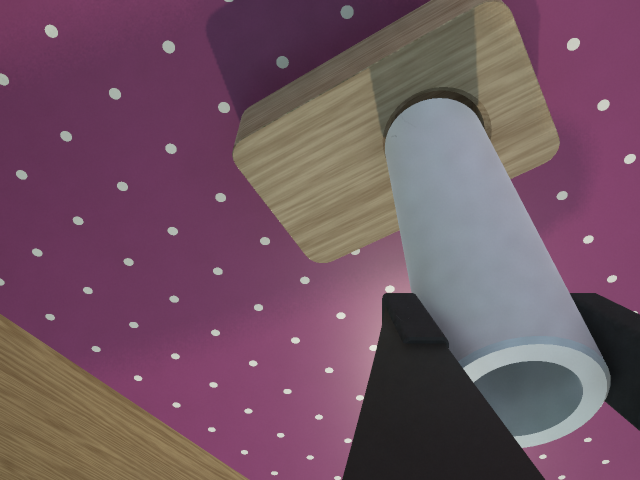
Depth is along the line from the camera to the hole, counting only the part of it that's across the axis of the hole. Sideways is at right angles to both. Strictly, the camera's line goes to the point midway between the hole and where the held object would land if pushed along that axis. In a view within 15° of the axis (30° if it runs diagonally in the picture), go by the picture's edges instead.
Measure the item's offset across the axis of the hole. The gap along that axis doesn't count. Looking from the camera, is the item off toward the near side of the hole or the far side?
Near side

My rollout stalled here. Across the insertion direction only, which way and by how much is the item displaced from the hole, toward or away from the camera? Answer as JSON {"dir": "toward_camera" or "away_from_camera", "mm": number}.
{"dir": "toward_camera", "mm": 1.4}

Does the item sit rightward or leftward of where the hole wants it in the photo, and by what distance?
Leftward, 1.6 mm
